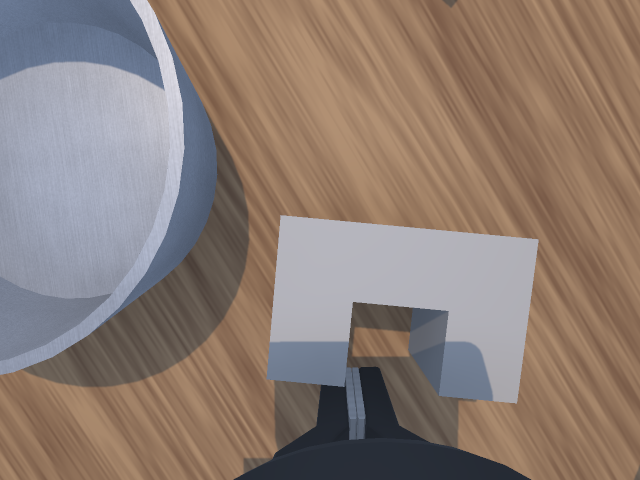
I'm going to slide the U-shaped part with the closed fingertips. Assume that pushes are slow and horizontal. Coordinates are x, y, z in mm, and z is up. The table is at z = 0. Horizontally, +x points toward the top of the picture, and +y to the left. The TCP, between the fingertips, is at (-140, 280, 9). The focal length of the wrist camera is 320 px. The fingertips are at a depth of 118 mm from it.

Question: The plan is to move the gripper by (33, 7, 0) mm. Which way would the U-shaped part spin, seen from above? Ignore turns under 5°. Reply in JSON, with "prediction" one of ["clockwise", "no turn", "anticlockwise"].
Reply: {"prediction": "clockwise"}

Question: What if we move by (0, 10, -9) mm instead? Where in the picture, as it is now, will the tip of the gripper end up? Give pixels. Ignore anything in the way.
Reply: (323, 368)
